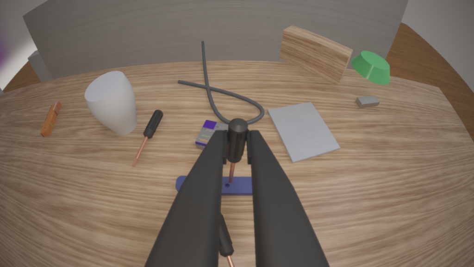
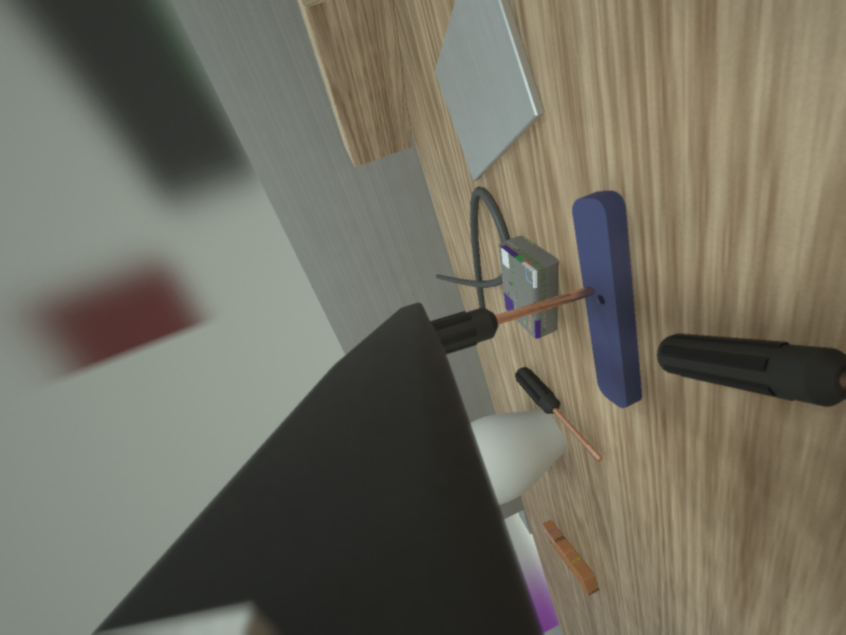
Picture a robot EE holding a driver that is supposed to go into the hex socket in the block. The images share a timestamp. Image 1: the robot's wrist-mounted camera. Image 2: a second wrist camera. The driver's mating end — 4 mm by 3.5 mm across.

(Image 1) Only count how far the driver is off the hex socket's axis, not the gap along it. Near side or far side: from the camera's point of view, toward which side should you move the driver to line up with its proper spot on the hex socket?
Near side
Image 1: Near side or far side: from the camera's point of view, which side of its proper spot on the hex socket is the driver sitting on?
Far side
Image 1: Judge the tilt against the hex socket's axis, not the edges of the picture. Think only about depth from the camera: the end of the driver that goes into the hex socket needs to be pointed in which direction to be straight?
Away from the camera
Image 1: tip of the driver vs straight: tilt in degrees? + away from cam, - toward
-2°
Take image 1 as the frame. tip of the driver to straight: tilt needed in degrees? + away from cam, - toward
+2°
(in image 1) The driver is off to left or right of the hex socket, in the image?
Right
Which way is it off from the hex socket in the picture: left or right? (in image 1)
Right
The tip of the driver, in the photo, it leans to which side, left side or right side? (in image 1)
left
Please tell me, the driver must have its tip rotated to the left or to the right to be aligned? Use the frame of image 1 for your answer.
To the right.
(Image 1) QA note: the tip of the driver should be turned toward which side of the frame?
Right
